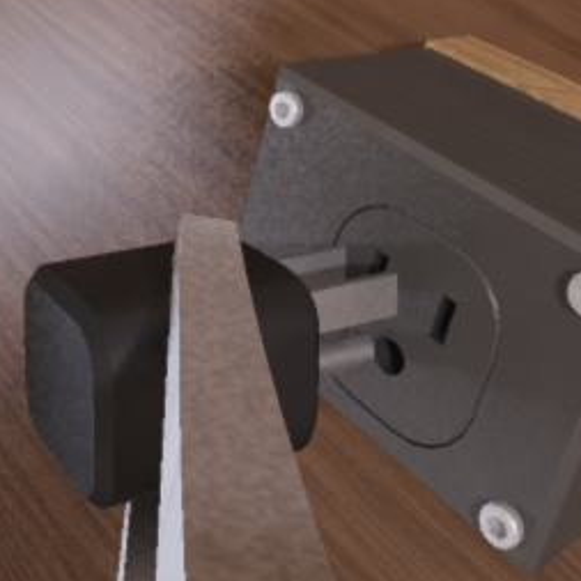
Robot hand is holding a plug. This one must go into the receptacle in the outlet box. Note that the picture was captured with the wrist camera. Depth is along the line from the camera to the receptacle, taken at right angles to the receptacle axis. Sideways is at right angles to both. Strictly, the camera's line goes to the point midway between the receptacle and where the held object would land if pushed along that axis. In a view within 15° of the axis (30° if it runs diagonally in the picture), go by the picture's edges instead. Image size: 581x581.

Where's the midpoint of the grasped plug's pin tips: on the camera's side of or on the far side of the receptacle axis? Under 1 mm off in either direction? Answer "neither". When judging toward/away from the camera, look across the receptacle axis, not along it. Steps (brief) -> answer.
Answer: Leading end at [368, 310], receptacle at [399, 324]
Gap along the axis ≈ 1.7 mm
Pushed straight in, it lands at [375, 307]
Its miss has a component of 15.5 px away from the camera
Scale that way ≈ 4.91 px/mm
Offset = 15.5 / 4.91 = 3.2 mm
Final answer: far side

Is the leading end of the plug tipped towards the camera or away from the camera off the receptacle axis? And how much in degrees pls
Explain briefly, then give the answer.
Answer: Leading end at [368, 310]
50 mm back along its center line: [60, 382]
If it were straight, that would be at [107, 411]
The difference has a component of 47.4 px away from the camera
At about 4.33 px/mm, that's 47.4 / 4.33 = 10.9 mm
Its tail end leans asin(10.9 / 50) = 13° that way, so its leading end points towards the camera
Final answer: 13 deg towards

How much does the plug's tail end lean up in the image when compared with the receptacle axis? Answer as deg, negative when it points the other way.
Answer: 7

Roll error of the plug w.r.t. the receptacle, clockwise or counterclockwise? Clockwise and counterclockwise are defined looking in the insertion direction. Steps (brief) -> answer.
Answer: Across its leading end, its midline runs from [367, 361] to [369, 259]
Matched to the receptacle, that would run from [358, 353] to [378, 265]
So it's rolled about 16° counterclockwise
Final answer: counterclockwise

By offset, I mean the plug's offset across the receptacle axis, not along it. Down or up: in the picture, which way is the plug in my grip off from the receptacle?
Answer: up

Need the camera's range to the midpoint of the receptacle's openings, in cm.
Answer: 16.1 cm

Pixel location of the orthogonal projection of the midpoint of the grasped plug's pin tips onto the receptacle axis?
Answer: [392, 327]

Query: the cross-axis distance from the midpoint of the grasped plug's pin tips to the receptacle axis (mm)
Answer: 4.8
